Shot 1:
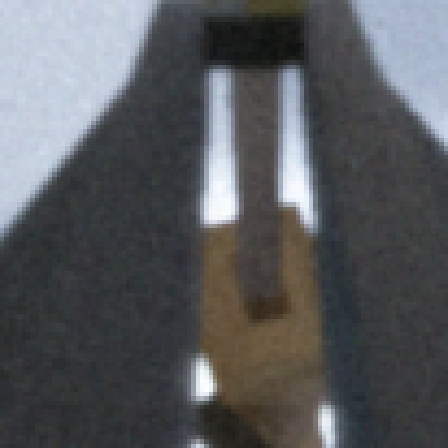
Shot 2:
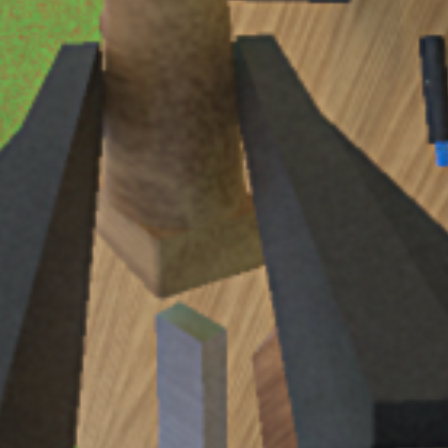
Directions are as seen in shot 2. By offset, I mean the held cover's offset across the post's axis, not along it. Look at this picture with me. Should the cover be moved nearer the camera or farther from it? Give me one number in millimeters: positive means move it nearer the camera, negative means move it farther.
+2 mm

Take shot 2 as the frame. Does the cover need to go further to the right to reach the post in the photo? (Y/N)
Y

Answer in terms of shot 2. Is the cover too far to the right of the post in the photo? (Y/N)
N

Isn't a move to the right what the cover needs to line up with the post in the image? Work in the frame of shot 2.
Yes

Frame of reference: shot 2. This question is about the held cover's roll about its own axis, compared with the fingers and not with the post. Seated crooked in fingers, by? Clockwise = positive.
-26°

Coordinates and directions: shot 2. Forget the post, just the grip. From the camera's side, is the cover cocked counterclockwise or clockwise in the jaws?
counterclockwise

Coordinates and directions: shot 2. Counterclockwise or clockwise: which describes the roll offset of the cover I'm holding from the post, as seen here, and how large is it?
Clockwise, 15°.

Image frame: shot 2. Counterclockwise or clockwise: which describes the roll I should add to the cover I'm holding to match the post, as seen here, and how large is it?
Counterclockwise, 15°.
